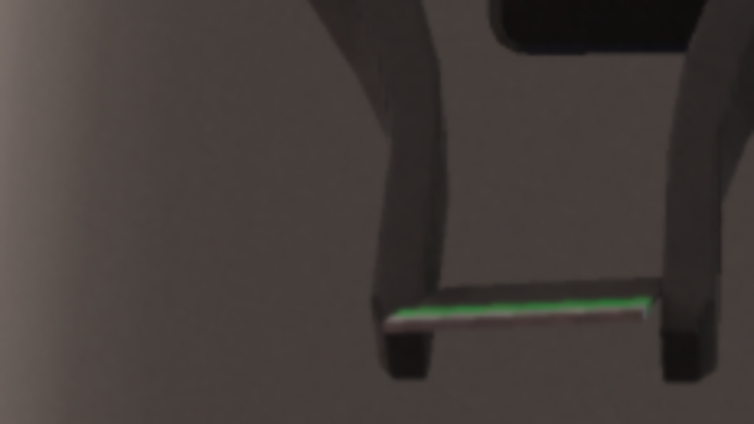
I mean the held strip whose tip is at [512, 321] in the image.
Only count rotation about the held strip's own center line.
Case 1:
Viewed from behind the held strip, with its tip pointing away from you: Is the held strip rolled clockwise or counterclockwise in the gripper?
clockwise
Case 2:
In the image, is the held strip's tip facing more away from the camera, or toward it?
toward
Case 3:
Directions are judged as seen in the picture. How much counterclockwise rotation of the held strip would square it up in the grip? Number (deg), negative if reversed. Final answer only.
-3
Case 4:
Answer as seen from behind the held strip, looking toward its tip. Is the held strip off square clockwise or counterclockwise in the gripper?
clockwise
